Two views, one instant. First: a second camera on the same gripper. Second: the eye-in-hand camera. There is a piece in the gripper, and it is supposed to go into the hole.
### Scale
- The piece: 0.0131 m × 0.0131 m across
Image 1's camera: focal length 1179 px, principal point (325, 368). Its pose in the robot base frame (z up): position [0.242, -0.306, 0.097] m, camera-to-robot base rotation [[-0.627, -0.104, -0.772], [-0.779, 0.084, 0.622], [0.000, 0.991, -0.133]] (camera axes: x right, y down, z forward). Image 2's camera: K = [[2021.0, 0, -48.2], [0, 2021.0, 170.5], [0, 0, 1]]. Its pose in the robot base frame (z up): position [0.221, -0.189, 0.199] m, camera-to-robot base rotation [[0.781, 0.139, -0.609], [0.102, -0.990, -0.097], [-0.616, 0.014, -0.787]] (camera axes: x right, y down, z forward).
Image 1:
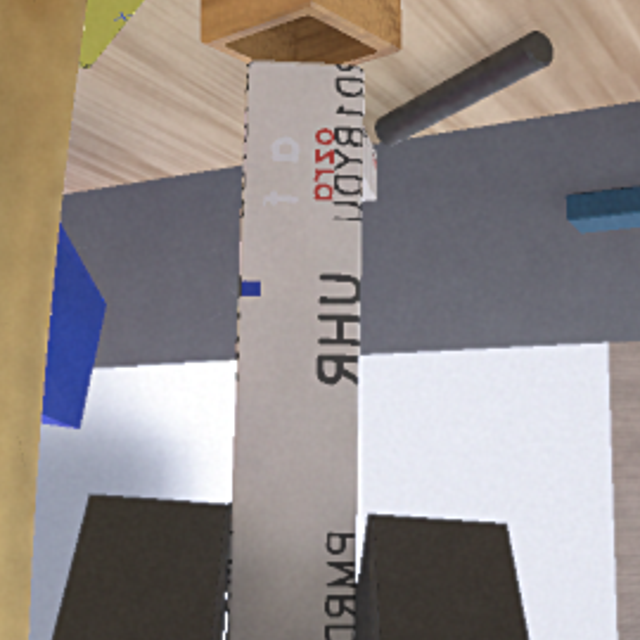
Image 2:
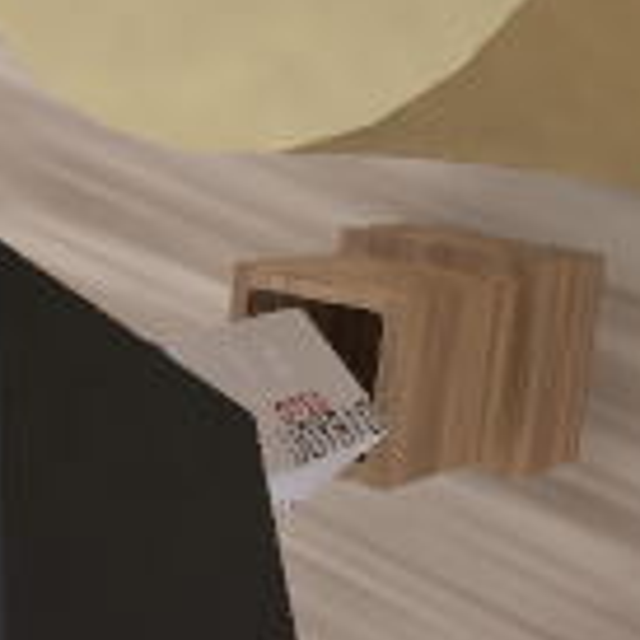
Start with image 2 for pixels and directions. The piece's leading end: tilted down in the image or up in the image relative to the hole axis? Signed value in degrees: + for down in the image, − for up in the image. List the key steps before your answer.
Leading end at (292, 409)
10 mm back along its center line: (240, 427)
If it were straight, that would be at (233, 422)
The difference has a component of 6.3 px down in the image
At about 12.48 px/mm, that's 6.3 / 12.48 = 0.5 mm
Its tail end leans asin(0.5 / 10) = 3° that way, so its leading end points up in the image
Final answer: -3
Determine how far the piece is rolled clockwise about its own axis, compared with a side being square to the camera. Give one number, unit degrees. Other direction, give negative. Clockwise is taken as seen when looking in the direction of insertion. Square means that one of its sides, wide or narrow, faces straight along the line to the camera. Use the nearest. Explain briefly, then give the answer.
Across its leading end, its midline runs from (251, 353) to (335, 466)
Square to the camera, that would run from (268, 343) to (317, 476)
So it's rolled about 19° counterclockwise
Final answer: -19
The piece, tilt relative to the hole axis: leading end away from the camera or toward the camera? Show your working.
If it were straight, the piece would be seen about 29° from end-on
It's seen about 27° from end-on
Its tail end leans 29 - 27 = 2° toward the camera, so its leading end points away from the camera
Final answer: away
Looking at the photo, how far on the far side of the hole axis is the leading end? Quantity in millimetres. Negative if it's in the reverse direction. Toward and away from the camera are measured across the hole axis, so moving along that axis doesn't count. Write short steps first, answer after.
Image 2: leading end at (292, 409), hole at (305, 374)
Image 1: leading end at (303, 85), hole at (301, 48)
Let g be the gap along the axis, d the offset away from image 2's camera, and s the offset downward in image 2
s ≈ 2.7 mm
In image 2 it looks 1.7 mm out along the axis: 0.48 g + 0.88 d - 0.01 s = 1.7
In image 1 it looks 4.2 mm out along the axis: 0.92 g + 0.18 d - 0.34 s = 4.2
Solving: g = 5.8 mm, d = -1.2 mm
Final answer: -1.2
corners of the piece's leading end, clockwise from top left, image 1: (252, 59), (358, 65), (349, 109), (251, 104)
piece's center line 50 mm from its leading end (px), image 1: (291, 520)
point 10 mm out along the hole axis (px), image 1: (301, 129)
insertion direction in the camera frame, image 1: [0.00, -0.99, 0.13]
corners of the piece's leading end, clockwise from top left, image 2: (205, 394), (299, 312), (385, 425), (286, 505)
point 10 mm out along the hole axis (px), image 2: (248, 385)
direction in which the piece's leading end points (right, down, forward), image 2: [0.57, -0.05, 0.82]
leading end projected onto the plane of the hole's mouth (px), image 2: (324, 402)
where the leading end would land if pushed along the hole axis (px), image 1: (303, 38)
